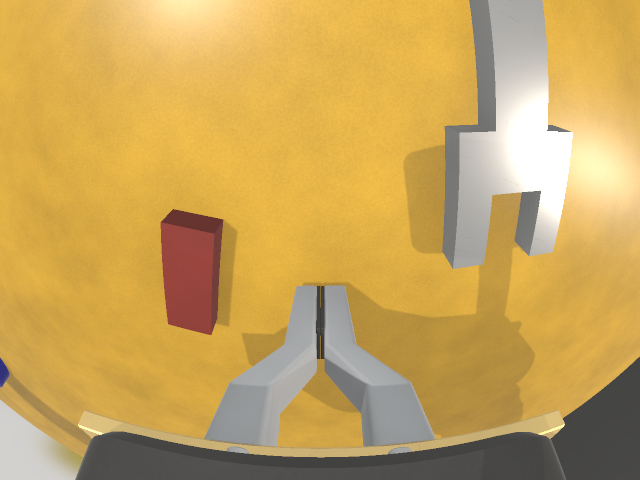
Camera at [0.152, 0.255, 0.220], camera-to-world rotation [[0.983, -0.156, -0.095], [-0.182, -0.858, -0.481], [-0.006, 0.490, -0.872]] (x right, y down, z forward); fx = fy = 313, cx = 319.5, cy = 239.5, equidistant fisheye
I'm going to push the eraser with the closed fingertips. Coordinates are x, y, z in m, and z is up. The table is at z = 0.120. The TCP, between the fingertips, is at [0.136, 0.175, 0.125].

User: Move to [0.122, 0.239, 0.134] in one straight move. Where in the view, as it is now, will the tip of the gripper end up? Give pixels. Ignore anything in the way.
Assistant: [232, 158]

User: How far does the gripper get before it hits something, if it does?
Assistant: All the way
